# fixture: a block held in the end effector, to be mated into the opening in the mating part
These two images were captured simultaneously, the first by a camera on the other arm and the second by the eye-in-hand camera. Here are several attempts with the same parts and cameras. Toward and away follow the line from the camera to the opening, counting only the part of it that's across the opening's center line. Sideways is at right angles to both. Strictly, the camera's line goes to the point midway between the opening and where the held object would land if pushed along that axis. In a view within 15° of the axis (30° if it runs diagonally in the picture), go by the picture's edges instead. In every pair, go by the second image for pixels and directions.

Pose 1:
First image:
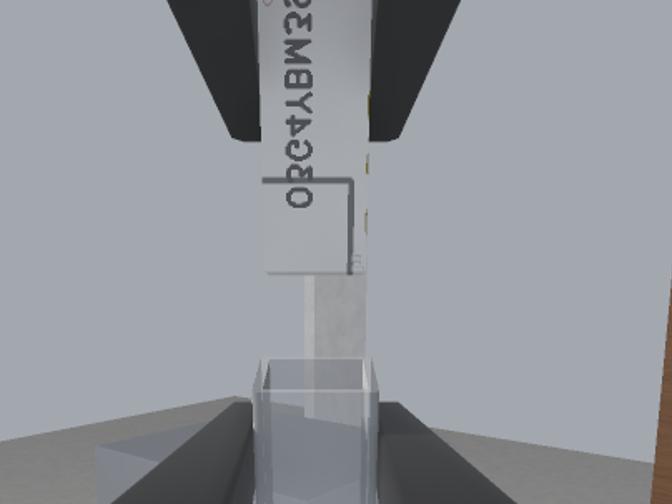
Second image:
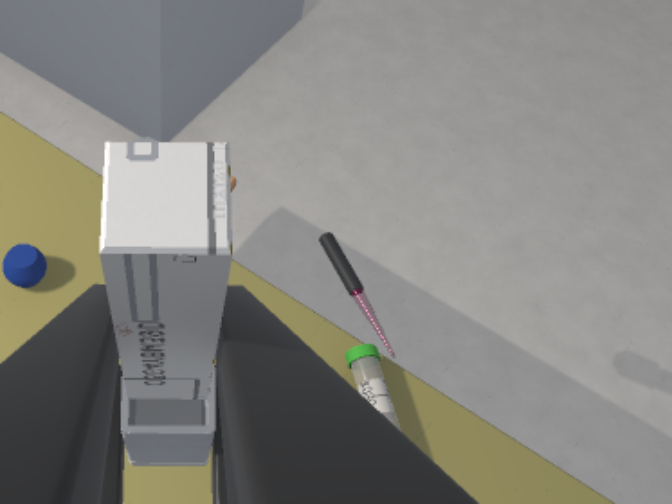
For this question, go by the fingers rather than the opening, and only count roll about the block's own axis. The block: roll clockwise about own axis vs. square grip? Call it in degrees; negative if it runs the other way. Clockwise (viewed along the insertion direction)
0

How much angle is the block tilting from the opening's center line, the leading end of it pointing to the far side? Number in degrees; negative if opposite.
0

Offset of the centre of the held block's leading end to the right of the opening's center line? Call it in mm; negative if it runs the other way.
0.0

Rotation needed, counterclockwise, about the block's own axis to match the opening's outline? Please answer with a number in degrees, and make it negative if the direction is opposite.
0
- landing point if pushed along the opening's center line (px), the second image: (168, 386)
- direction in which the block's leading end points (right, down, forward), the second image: [0.00, 0.41, 0.91]

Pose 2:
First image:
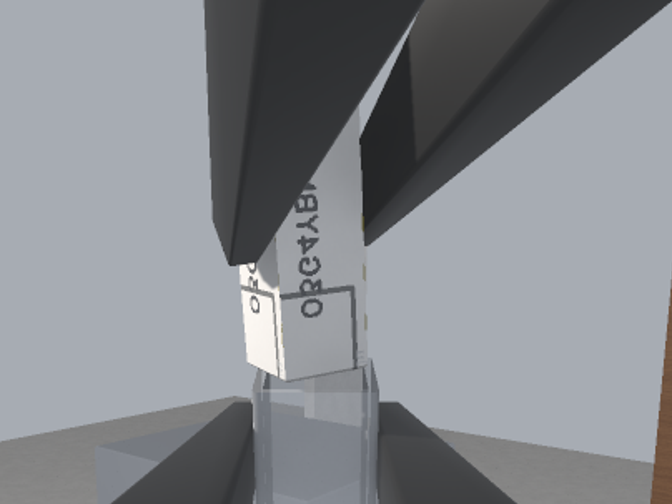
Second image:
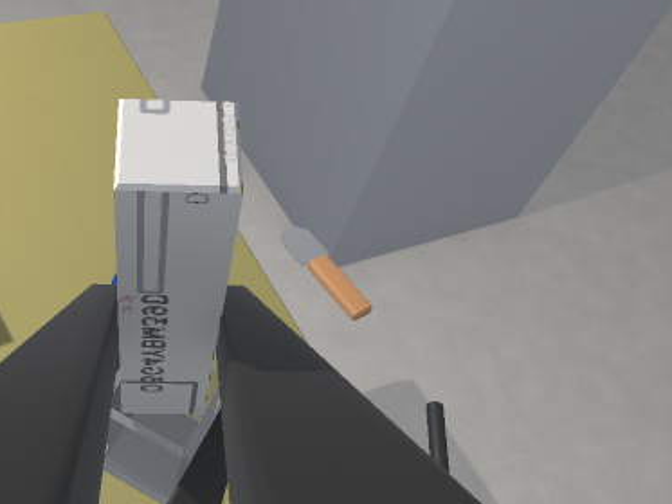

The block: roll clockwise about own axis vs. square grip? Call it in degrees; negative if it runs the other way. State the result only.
0

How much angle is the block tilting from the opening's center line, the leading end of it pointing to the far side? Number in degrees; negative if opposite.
-3

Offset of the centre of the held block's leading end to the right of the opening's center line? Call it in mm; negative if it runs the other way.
-1.1

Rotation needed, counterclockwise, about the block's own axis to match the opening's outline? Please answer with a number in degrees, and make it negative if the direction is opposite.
-29
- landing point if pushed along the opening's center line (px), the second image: (162, 379)
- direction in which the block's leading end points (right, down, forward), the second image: [-0.04, 0.56, 0.83]

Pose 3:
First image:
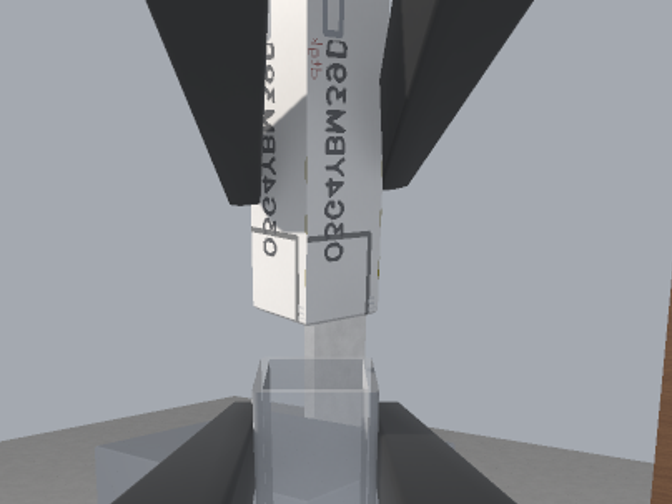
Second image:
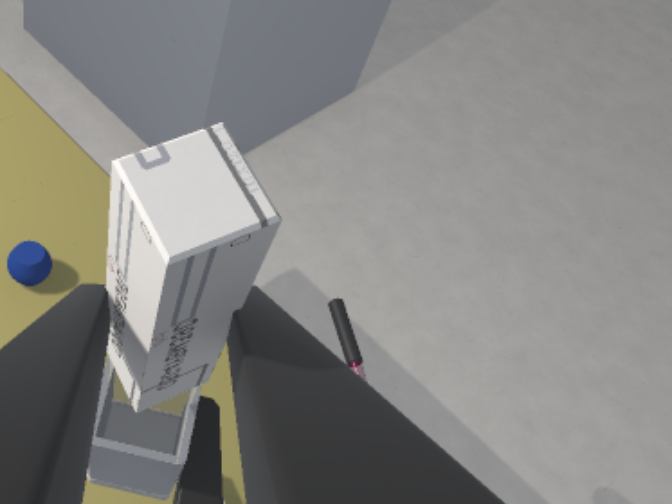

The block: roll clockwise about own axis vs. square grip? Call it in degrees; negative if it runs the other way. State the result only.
-26

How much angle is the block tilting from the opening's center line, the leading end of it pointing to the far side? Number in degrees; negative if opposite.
+1
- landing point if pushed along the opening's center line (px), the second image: (151, 378)
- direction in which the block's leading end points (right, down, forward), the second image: [-0.09, 0.43, 0.90]

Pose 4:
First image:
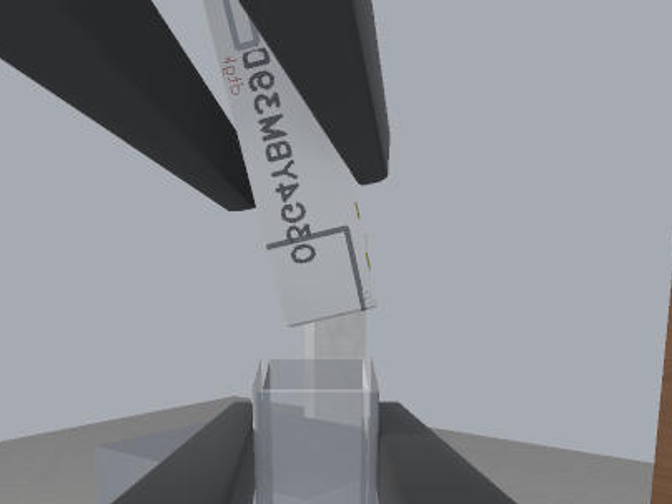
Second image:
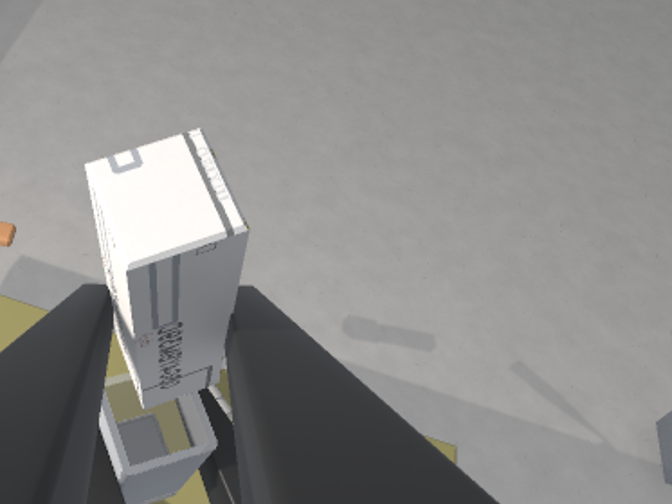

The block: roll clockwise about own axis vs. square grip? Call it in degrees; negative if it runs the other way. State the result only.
-21

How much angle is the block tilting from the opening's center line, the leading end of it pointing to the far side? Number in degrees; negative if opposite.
+11

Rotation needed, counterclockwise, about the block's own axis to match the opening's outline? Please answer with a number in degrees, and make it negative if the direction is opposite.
-1
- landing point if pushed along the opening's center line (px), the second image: (157, 380)
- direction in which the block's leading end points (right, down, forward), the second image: [0.00, 0.41, 0.91]

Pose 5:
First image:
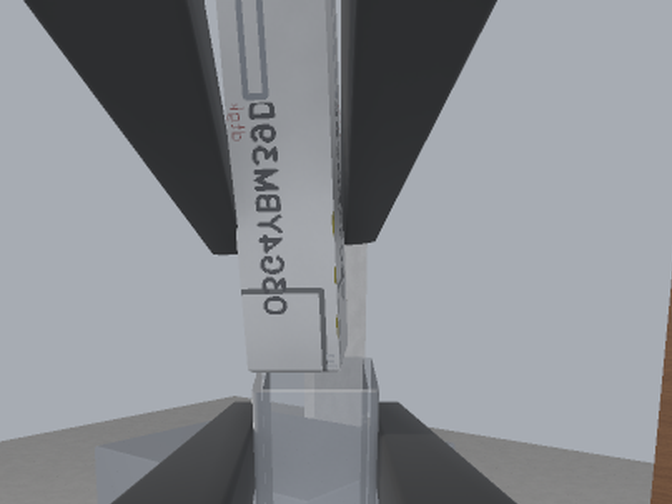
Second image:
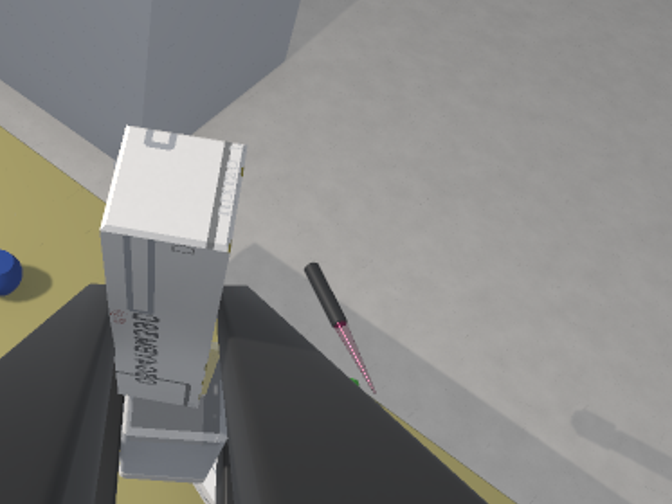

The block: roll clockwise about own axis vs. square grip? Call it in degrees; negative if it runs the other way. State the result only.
+10

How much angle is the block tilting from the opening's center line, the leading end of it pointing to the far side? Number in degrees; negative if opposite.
+1

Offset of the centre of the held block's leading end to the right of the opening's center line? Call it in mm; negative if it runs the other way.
-3.6

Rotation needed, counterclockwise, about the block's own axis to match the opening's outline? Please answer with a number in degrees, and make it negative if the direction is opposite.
+7
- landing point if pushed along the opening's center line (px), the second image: (164, 366)
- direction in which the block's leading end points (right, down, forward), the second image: [-0.02, 0.44, 0.90]
